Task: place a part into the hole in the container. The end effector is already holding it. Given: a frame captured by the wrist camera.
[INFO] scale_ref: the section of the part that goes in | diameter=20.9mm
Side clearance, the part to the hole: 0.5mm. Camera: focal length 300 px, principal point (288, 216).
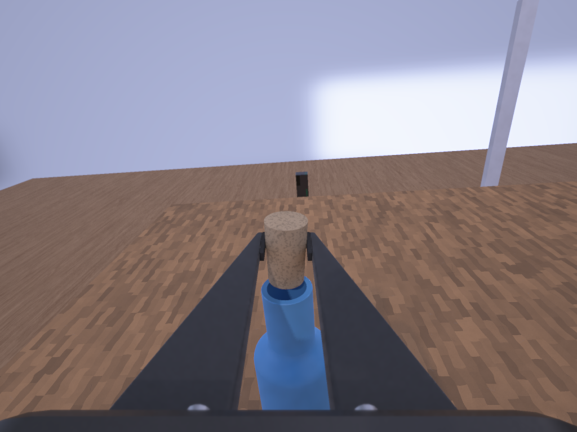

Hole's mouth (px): (286, 287)
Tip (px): (286, 277)
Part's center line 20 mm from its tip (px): (286, 246)
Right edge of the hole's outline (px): (306, 285)
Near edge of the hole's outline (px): (287, 300)
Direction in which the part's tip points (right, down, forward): [0.00, 0.90, 0.43]
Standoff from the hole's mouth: 0.3 cm
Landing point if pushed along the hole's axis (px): (286, 282)
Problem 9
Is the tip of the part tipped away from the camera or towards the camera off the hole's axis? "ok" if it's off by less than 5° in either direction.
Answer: ok
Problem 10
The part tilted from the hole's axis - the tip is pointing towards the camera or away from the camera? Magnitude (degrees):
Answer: 2° away
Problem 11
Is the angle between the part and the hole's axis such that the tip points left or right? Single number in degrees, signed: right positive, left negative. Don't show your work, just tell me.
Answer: -4
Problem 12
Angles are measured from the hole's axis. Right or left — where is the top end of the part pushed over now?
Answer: It is pushed over to the right.
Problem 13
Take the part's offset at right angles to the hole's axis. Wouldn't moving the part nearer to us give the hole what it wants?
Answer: Yes
